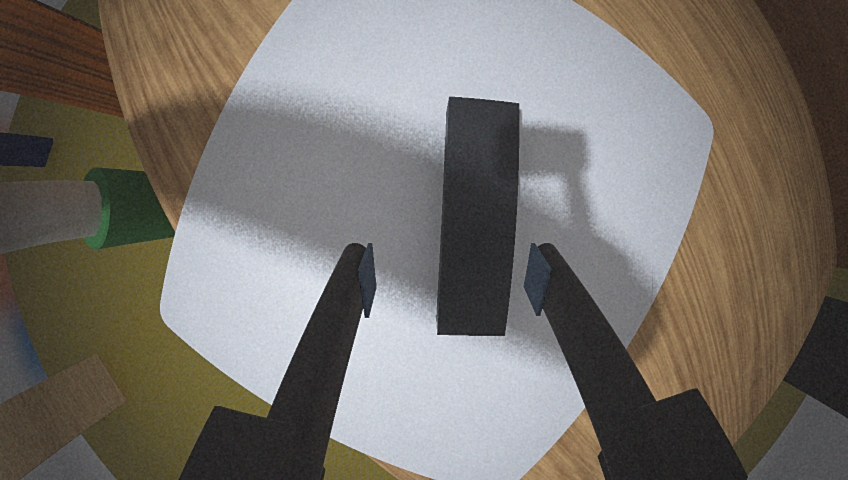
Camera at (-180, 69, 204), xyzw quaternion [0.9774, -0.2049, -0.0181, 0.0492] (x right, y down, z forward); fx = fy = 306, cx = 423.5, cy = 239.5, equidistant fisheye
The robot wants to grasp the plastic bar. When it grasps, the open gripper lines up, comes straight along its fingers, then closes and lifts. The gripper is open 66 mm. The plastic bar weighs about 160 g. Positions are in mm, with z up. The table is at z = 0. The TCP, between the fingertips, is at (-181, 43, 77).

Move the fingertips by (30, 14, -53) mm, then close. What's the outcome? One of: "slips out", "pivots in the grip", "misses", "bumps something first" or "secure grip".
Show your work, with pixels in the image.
Open fingertips: (426, 207) and (534, 208)
Their height above the table: 24 mm
Way in: clear.
The fingers overlap it by 11 mm from their tips.
Width at the pads: 43 mm
Once gripped, the pads press on it head-on.
Weight: about 160 g
Center of mass: (476, 217)
The pads can hold that.
Answer: secure grip

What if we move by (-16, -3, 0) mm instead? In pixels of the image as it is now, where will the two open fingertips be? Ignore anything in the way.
(344, 285) and (495, 285)

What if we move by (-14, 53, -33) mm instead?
(323, 176) and (445, 173)
